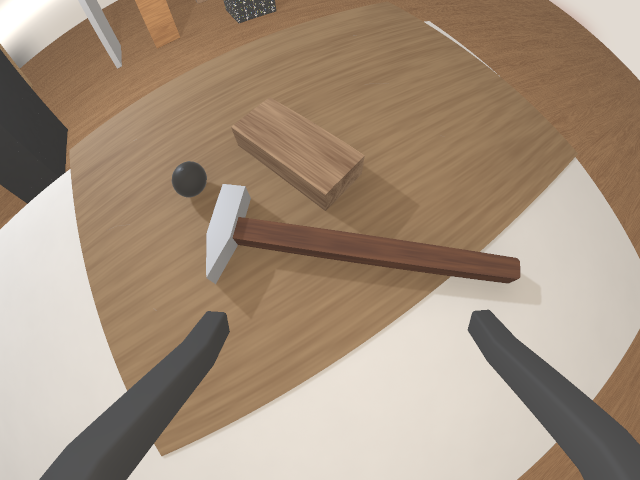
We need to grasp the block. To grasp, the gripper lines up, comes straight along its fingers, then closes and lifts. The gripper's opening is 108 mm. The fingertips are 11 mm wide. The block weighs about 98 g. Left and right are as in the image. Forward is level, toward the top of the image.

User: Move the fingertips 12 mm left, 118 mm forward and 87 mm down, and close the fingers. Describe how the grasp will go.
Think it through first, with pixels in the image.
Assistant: Open fingertips: (261, 189) and (390, 189)
Their height above the table: 14 mm
Way in: clear.
The fingers overlap it by 19 mm from their tips.
They meet a corner or a slope.
That's too steep for friction to hold.
Answer: It slips out as the fingers close.

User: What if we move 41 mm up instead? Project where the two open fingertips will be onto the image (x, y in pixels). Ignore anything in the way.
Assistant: (188, 309) and (519, 306)

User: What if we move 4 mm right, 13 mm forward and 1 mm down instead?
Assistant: (238, 295) and (472, 293)

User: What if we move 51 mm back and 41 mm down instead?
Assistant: (249, 417) and (441, 414)

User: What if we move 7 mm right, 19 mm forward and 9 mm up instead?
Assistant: (240, 277) and (486, 276)

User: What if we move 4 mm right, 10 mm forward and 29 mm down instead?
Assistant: (253, 311) and (451, 309)

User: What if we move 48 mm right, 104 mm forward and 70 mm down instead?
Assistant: (332, 192) and (465, 196)

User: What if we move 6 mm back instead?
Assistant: (227, 337) and (470, 335)

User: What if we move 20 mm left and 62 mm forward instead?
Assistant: (203, 200) and (415, 199)
